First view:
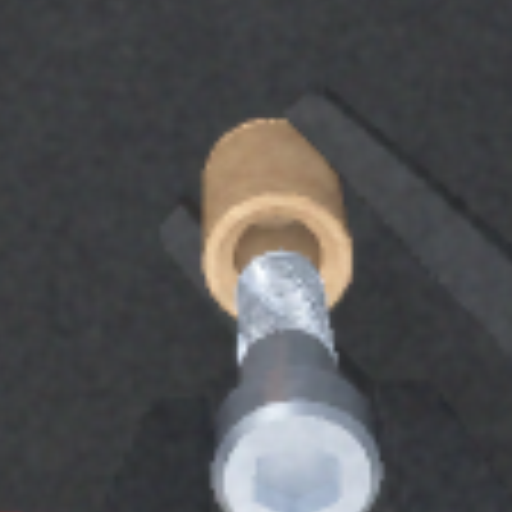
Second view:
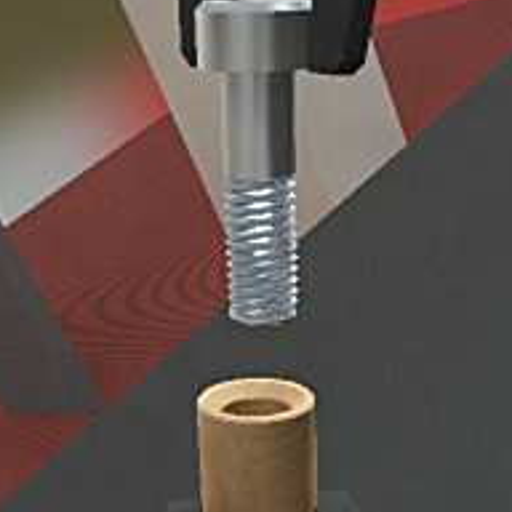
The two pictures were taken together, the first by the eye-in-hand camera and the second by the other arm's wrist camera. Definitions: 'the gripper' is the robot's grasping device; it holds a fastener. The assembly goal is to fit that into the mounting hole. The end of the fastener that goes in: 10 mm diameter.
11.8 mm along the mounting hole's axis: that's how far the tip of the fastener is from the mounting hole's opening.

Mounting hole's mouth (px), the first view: [278, 264]
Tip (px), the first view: [280, 289]
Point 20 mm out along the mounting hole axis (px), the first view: [285, 341]
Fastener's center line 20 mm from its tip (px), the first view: [287, 373]
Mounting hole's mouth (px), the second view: [255, 398]
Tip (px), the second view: [263, 315]
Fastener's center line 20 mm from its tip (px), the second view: [259, 171]
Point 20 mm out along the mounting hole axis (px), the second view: [252, 262]
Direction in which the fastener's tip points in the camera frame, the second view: [0.02, 0.89, 0.45]
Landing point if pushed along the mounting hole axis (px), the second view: [264, 393]
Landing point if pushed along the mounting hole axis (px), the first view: [276, 246]
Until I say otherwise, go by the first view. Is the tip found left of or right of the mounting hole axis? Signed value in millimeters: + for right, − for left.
0.0
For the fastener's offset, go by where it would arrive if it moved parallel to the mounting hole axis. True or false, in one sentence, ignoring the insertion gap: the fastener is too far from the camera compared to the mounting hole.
False, it is not too far from the camera.
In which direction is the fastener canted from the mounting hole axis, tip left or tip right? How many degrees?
0 degrees
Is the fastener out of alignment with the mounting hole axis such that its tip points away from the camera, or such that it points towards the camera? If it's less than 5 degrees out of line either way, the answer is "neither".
neither
